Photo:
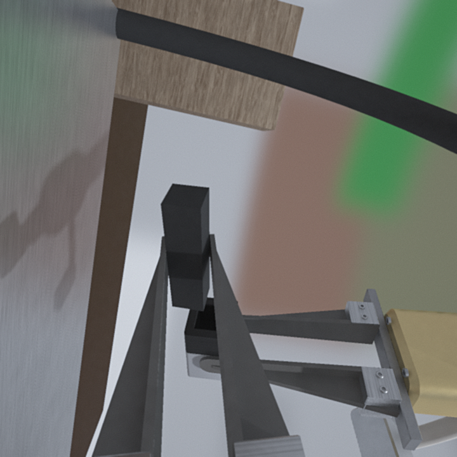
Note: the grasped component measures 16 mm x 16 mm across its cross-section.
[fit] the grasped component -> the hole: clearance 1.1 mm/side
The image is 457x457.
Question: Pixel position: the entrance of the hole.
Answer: x=212, y=316
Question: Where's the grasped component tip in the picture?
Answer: x=191, y=296
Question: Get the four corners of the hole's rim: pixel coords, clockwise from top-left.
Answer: x=199, y=302, x=229, y=306, x=225, y=331, x=194, y=328
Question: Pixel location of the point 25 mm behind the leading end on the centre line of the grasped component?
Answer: x=189, y=261
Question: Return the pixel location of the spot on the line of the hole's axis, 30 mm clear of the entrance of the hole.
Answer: x=212, y=281
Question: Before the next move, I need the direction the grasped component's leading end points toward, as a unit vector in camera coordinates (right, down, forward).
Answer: [-0.03, 0.79, 0.62]
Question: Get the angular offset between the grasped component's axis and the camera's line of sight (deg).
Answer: 40.7
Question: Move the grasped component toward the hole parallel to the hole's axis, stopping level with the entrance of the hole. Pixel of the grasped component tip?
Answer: x=193, y=328
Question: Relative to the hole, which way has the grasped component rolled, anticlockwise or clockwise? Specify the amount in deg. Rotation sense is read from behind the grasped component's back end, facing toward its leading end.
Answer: 3.0° clockwise
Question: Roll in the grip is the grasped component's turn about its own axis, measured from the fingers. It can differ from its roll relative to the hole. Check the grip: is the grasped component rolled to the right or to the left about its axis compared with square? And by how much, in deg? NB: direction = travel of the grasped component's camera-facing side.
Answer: 15.3° left
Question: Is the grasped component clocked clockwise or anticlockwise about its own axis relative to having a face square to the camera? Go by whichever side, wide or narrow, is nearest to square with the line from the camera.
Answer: Clockwise
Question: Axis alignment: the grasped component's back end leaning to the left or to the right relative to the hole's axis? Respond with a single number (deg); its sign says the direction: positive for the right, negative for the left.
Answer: 0.0
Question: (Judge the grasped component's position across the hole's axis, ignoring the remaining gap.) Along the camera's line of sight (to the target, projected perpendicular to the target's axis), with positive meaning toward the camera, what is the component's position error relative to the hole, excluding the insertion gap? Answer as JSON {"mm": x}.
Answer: {"mm": 7.4}
